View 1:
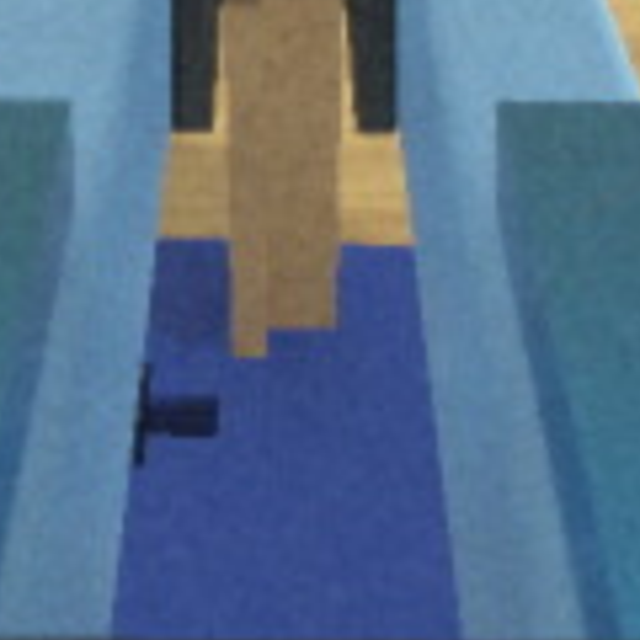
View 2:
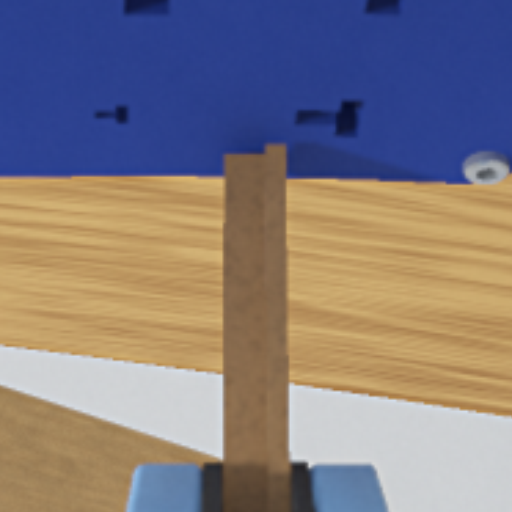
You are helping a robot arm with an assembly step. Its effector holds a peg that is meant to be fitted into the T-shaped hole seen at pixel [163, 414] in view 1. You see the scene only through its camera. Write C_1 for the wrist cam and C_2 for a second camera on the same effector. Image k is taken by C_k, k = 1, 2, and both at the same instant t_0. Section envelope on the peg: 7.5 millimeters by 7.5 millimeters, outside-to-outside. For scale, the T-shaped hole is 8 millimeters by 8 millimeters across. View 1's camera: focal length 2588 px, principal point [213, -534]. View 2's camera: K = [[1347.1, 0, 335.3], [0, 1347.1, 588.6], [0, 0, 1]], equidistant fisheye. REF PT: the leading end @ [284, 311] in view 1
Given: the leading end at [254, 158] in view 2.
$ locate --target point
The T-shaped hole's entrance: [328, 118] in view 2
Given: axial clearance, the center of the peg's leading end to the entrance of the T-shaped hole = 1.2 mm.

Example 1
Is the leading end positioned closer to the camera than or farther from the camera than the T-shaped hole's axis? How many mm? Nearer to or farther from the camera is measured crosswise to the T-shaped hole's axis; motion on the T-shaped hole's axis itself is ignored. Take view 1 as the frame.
6.7 mm farther
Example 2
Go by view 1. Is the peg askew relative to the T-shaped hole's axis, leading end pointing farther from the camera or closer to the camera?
closer
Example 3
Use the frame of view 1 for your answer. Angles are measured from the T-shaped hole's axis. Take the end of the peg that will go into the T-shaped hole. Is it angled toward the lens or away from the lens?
Toward the lens
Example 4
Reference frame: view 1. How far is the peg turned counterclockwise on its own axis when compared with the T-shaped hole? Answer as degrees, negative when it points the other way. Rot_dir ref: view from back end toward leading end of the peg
2
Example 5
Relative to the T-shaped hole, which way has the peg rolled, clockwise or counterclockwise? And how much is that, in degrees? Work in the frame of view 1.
2° counterclockwise
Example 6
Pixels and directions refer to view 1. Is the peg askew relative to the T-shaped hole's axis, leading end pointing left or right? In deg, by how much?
1° left
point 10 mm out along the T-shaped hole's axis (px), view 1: [157, 349]
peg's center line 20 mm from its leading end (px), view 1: [284, 157]
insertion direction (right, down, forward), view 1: [0.03, 0.71, 0.70]
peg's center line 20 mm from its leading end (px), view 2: [254, 303]
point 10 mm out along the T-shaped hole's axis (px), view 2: [331, 187]
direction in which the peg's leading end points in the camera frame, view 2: [-0.02, -0.98, 0.20]
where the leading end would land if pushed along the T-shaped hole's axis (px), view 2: [254, 150]
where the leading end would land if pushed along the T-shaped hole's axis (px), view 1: [284, 319]
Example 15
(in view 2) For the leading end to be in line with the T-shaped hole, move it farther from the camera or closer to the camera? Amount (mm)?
6.8 mm closer
